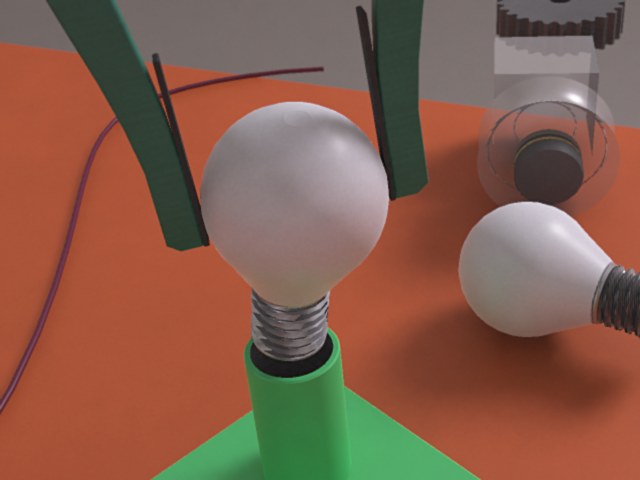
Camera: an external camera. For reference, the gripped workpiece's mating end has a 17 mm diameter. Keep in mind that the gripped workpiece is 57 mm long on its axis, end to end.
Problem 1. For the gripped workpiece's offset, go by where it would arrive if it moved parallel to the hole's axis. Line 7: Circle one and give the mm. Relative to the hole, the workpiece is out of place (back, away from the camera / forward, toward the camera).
Back, away from the camera, 1.8 mm
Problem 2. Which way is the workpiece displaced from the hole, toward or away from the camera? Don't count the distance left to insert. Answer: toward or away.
away
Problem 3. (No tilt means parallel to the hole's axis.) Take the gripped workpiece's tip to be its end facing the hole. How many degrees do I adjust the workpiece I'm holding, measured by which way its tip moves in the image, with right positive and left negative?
7.1°
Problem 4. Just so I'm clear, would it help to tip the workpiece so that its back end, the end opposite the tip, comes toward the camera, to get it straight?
No
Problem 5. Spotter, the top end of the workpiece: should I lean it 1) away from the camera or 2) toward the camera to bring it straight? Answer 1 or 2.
1
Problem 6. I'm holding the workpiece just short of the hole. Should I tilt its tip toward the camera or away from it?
Toward the camera.
